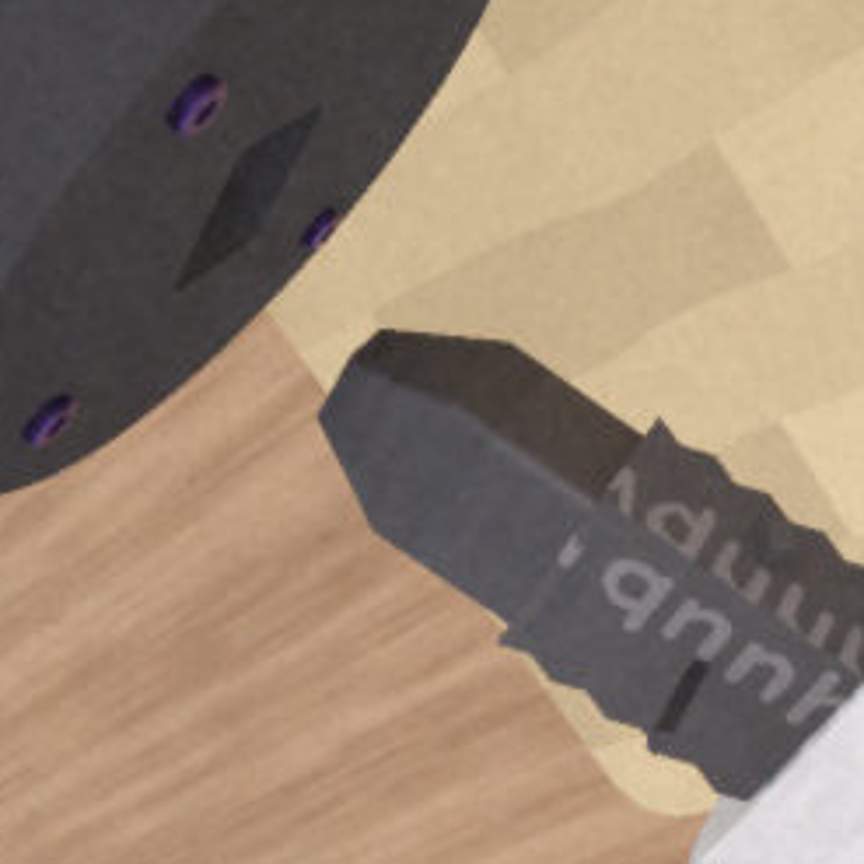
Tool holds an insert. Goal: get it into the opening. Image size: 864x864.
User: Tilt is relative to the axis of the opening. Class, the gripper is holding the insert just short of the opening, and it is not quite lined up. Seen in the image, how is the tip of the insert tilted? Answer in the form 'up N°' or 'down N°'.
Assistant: down 3°

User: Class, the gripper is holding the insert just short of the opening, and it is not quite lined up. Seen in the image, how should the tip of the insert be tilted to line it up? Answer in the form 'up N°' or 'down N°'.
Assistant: up 3°

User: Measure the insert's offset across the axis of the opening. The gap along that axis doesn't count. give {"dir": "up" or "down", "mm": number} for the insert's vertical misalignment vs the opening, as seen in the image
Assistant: {"dir": "down", "mm": 6}

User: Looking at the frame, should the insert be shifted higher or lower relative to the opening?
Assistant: Higher

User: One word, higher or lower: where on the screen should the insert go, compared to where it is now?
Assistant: higher
